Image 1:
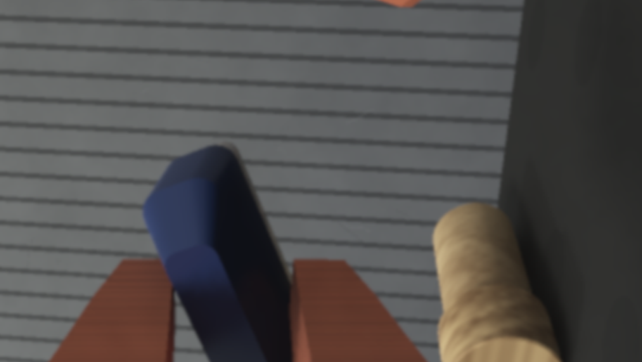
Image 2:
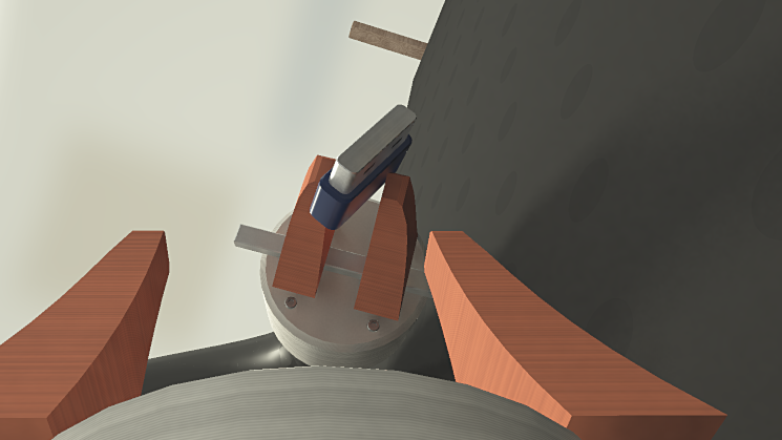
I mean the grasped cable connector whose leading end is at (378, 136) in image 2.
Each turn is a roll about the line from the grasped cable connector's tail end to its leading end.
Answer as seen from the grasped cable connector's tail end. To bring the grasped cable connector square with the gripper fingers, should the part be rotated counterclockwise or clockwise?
Clockwise

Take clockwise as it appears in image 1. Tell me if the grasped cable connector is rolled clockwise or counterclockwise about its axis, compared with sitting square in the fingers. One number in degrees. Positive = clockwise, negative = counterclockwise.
-24
